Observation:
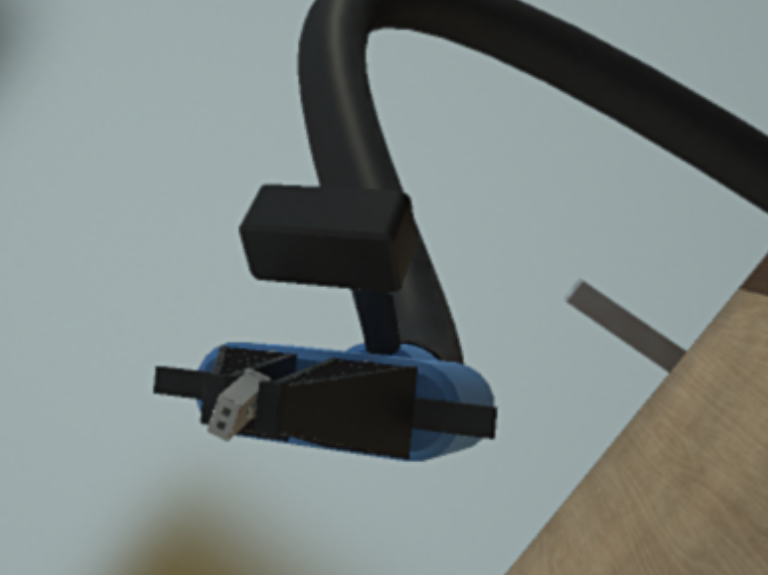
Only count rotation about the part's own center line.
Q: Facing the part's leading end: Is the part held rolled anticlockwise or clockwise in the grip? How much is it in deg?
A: clockwise, 21°

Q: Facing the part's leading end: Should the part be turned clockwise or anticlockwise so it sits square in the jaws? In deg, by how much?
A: anticlockwise, 21°

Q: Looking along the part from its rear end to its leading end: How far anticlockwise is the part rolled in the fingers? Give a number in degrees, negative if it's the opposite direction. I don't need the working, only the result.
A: 21
